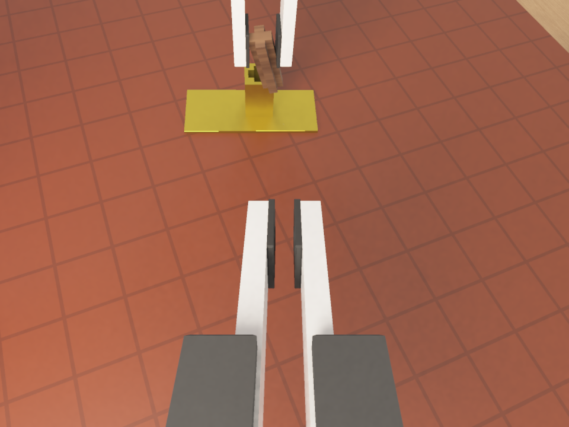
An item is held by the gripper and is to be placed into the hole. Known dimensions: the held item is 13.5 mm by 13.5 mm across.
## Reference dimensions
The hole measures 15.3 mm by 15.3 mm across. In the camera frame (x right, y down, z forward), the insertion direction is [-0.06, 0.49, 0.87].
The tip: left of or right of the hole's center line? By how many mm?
Right, 9.6 mm

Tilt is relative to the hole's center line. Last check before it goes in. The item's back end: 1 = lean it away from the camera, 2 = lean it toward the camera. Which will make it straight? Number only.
1

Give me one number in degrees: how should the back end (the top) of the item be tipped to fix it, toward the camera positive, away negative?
-19.1°

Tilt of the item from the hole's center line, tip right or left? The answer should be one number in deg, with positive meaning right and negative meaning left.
+9.1

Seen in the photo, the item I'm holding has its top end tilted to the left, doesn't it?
Yes

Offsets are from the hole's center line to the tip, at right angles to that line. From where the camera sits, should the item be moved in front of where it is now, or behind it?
behind

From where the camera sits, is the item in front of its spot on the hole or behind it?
in front
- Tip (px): (273, 83)
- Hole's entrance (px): (259, 73)
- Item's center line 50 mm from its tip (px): (261, 42)
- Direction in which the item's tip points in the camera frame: [0.11, 0.18, 0.98]
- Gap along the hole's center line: 4.6 mm
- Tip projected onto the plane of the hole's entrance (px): (272, 88)
